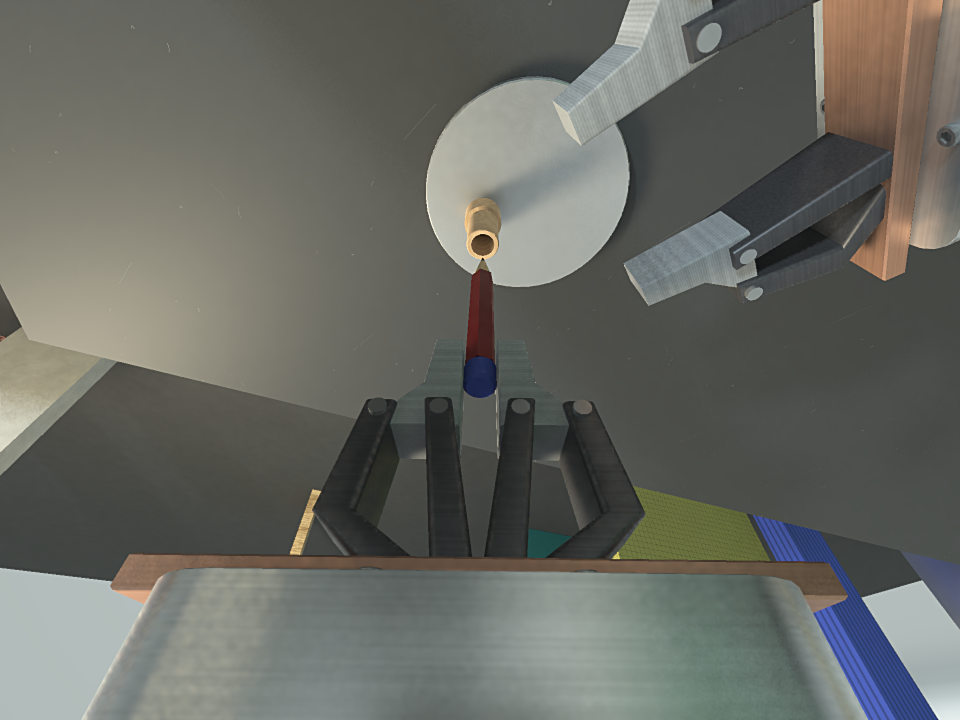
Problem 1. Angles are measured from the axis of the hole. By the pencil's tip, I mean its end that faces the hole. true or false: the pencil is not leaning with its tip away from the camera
false

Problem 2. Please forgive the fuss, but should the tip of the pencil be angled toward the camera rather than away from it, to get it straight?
Yes

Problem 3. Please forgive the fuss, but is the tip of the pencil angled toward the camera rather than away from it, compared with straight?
No
